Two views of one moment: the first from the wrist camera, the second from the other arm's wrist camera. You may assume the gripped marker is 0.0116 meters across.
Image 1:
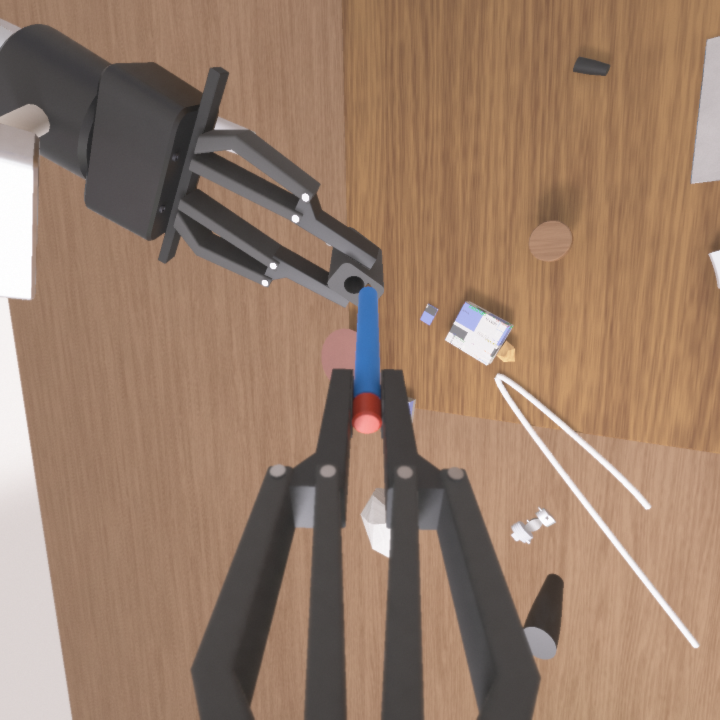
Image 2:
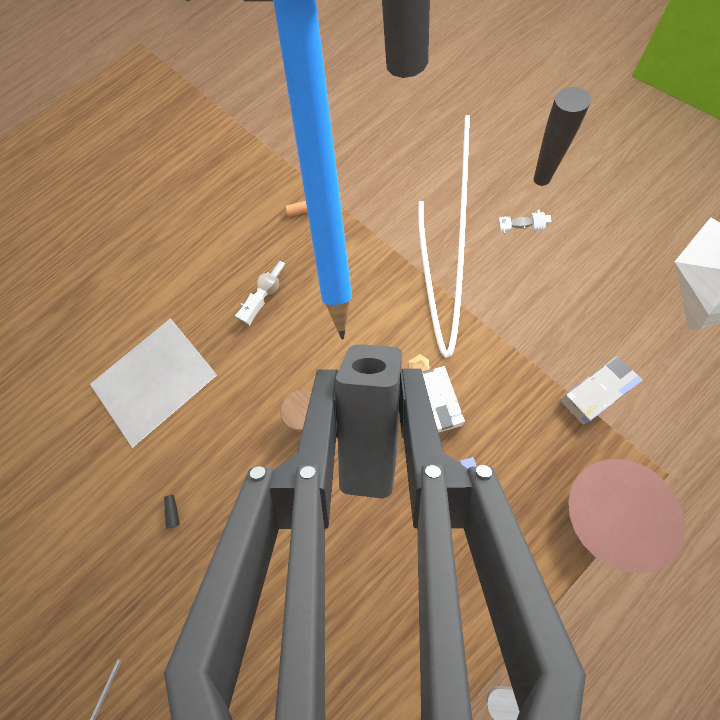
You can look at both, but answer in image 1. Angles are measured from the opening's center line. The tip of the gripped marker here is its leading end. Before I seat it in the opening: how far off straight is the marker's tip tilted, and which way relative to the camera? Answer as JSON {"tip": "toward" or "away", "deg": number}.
{"tip": "away", "deg": 7}

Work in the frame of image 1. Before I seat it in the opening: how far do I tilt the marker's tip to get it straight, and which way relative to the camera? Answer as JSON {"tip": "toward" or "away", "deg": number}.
{"tip": "toward", "deg": 7}

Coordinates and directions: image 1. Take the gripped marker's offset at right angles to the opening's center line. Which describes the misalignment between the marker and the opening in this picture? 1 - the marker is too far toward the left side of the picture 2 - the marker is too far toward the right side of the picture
2

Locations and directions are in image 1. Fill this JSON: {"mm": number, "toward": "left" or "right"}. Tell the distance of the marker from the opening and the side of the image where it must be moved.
{"mm": 9.3, "toward": "left"}

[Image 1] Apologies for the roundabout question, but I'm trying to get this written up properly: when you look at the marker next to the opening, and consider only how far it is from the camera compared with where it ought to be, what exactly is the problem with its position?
It's too close to the camera
